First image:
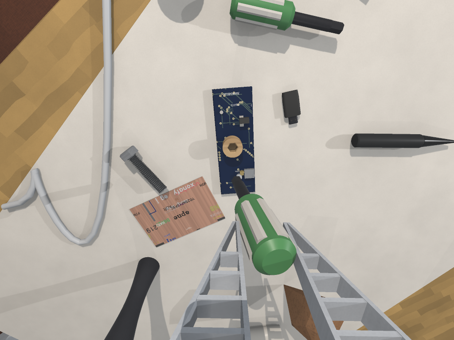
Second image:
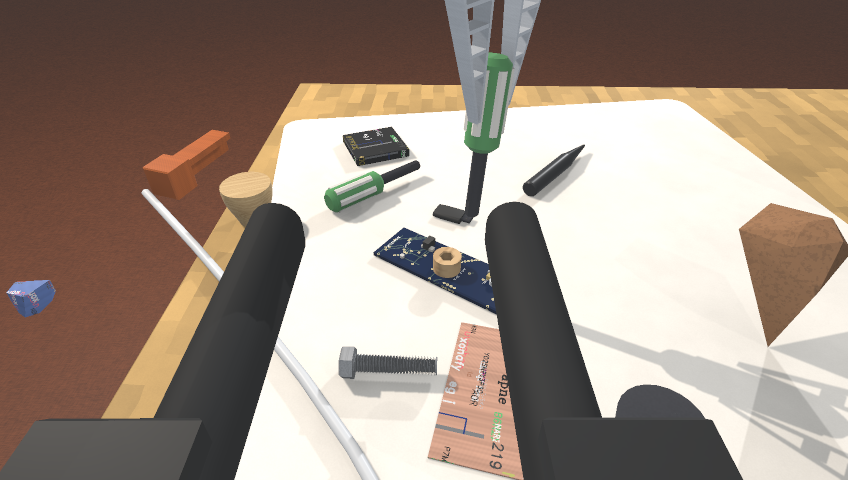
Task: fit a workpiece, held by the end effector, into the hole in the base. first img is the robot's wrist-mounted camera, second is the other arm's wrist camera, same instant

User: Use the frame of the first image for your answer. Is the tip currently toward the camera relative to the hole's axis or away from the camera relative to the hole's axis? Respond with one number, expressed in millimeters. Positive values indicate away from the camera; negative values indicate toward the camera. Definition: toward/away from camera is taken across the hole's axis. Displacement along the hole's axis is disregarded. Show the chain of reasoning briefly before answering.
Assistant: The first image: tip at [236, 180], hole at [232, 148]
The second image: tip at [471, 214], hole at [447, 255]
Let g be the gap along the axis, d the offset away from the first image's camera, and s the offset to the right in the first image
s ≈ -1.9 mm
In the first image it looks 24.7 mm out along the axis: 0.26 g + 0.97 d + 0.02 s = 24.7
In the second image it looks 24.6 mm out along the axis: 0.76 g - 0.27 d + 0.59 s = 24.6
Solving: g = 39.2 mm, d = 15.0 mm
Answer: +15.0
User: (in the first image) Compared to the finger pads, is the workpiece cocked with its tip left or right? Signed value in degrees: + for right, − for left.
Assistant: -8
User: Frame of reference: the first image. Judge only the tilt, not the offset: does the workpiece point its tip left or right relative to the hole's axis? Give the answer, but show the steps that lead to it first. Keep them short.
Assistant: Tip at [236, 180]
50 mm back along its center line: [253, 213]
If it were straight, that would be at [242, 214]
The difference has a component of 10.8 px right
At about 1.78 px/mm, that's 10.8 / 1.78 = 6.1 mm
Its back end leans asin(6.1 / 50) = 7° that way, so its tip points left
Answer: Left
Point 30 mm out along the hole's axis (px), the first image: [234, 157]
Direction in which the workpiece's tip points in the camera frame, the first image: [-0.15, -0.33, 0.93]
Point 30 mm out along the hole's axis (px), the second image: [448, 218]
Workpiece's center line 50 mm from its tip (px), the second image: [483, 132]
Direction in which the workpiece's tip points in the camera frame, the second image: [-0.07, 0.83, 0.55]
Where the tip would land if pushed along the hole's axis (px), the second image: [467, 264]
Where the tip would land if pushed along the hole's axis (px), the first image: [233, 164]
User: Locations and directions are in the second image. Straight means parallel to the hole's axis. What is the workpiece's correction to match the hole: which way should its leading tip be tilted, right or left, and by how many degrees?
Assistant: Right, 4 degrees
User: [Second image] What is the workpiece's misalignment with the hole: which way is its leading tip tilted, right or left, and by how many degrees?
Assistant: Left, 4 degrees
